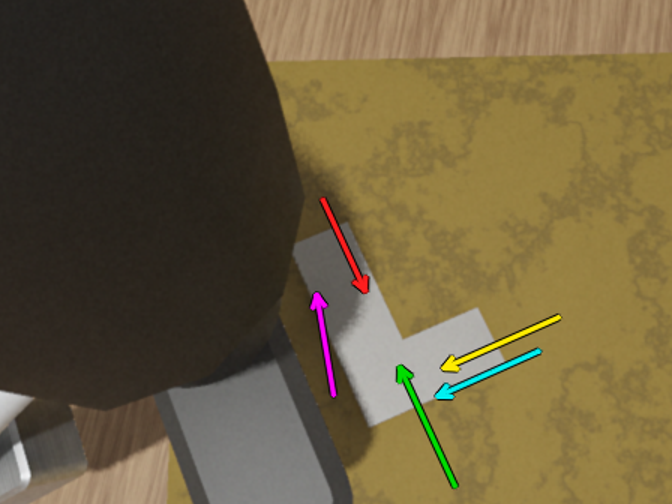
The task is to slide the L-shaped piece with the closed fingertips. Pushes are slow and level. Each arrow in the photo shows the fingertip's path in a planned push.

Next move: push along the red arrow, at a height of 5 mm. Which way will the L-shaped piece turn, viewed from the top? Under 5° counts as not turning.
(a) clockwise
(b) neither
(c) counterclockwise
b
